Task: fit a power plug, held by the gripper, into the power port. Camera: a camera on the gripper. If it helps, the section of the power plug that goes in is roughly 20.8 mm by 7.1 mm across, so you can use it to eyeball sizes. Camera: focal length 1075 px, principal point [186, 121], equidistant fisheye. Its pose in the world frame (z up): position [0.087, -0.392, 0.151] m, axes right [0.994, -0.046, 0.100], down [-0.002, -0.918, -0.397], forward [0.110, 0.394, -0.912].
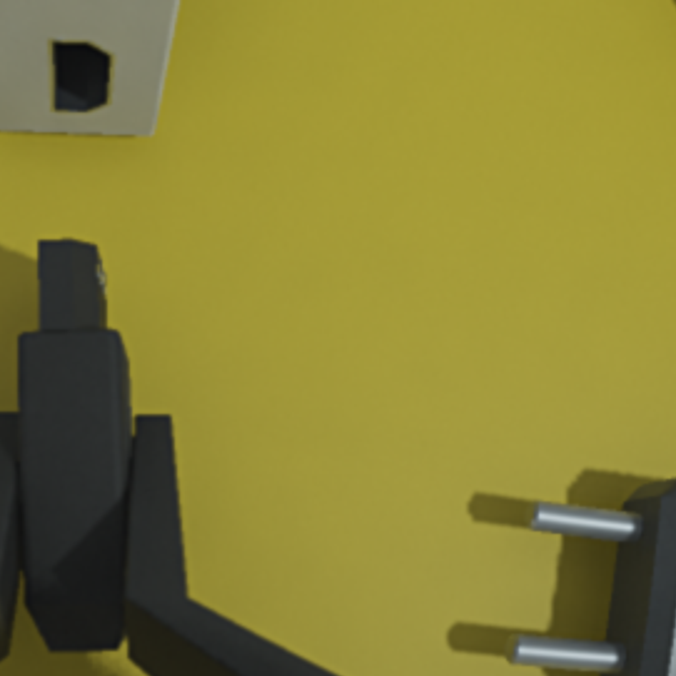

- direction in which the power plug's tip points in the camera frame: [-0.05, -0.92, 0.38]
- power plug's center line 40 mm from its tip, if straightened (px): [68, 570]
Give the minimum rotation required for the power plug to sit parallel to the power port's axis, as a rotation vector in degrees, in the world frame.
[-1, 0, -3]
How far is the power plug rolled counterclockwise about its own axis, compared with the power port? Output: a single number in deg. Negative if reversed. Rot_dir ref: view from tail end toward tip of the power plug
6
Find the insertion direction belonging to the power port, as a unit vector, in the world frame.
[0.04, 1.00, 0.00]
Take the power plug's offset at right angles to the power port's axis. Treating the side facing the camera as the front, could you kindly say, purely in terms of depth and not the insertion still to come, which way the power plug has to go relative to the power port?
Toward the front
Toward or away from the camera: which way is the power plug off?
Away from the camera
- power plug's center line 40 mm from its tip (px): [85, 570]
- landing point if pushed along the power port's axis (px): [80, 100]
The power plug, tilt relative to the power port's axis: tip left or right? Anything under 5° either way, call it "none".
none
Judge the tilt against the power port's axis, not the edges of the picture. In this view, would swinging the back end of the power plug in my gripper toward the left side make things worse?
No
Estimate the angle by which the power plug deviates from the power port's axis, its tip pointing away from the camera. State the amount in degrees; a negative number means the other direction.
-1
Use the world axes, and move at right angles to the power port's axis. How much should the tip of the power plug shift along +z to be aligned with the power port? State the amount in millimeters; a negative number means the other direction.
6.8
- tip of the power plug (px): [74, 260]
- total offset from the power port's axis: 6.8 mm
